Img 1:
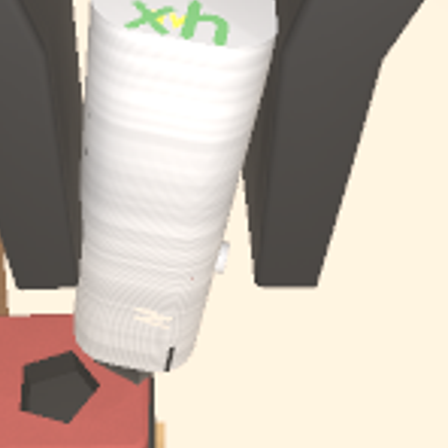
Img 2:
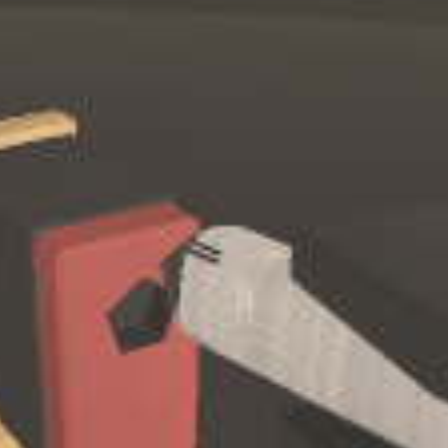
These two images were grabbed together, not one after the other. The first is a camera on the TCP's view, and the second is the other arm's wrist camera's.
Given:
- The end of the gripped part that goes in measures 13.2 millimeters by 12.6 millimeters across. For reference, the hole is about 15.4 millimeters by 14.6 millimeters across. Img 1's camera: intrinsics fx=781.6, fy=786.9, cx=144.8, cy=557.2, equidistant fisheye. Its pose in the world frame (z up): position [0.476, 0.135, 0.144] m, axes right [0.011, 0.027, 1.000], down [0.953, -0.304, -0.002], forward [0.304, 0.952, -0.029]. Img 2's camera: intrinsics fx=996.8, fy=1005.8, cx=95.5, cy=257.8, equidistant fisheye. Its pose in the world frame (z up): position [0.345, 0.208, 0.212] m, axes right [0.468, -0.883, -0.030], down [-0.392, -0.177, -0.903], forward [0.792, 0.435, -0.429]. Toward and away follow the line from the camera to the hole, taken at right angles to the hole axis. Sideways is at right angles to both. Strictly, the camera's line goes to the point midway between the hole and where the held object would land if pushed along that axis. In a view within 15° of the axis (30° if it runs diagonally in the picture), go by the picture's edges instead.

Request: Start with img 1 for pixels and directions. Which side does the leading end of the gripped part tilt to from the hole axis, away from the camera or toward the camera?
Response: Away
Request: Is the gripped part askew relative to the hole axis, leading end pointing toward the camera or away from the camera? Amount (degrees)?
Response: Away, 4°
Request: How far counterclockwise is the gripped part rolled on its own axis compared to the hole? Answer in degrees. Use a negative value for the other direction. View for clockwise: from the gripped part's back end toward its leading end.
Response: -11
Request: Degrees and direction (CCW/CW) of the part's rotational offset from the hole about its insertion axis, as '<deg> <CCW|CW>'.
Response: 11 CW
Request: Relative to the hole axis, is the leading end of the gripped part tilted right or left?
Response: Left
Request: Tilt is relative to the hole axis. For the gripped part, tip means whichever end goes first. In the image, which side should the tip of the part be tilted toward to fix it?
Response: Right
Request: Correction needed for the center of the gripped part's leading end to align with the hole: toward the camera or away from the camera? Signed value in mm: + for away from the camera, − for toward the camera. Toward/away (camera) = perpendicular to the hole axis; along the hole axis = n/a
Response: 3.6
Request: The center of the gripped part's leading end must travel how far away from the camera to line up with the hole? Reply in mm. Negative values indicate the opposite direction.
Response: 3.6
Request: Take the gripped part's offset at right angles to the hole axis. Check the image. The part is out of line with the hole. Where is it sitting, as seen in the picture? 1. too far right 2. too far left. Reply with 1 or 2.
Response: 1
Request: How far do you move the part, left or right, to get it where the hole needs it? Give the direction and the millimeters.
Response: 14.1 mm left
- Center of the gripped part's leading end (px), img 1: [132, 349]
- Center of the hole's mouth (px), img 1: [56, 386]
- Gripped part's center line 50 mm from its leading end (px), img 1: [165, 139]
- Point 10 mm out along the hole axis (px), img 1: [49, 358]
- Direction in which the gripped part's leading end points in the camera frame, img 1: [-0.08, 0.23, 0.97]
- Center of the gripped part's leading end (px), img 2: [189, 272]
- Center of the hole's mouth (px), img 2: [142, 316]
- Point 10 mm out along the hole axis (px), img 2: [172, 339]
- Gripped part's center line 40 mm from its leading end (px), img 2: [360, 348]
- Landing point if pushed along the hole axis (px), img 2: [146, 242]
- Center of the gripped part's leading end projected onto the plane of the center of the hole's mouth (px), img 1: [136, 389]
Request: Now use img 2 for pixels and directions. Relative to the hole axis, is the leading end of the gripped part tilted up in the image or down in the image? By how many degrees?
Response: Down, 7°
